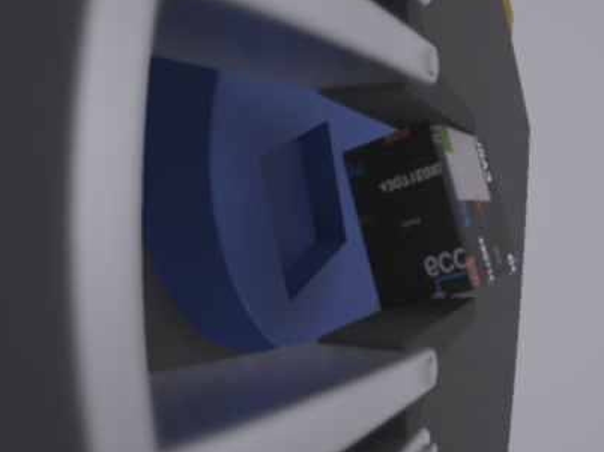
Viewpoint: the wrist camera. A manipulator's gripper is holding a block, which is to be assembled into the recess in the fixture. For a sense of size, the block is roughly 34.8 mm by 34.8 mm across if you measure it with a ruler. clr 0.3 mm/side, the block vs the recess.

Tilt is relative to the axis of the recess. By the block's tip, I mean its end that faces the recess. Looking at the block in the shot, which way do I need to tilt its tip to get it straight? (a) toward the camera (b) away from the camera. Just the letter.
a

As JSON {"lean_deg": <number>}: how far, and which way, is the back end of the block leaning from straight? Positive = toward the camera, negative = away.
{"lean_deg": 7}

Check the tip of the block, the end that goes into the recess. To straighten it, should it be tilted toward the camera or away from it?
Toward the camera

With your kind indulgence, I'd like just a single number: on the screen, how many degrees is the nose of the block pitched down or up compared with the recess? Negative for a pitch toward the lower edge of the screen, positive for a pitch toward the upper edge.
-16°

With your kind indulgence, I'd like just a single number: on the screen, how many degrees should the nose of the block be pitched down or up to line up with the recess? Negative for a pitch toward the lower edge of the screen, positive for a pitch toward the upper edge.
+16°

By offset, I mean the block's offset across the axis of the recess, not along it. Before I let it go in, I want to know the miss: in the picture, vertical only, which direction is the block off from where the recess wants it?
Down

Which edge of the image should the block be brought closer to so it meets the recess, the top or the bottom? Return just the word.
top

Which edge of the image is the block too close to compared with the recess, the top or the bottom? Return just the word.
bottom

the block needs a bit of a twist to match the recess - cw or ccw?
ccw
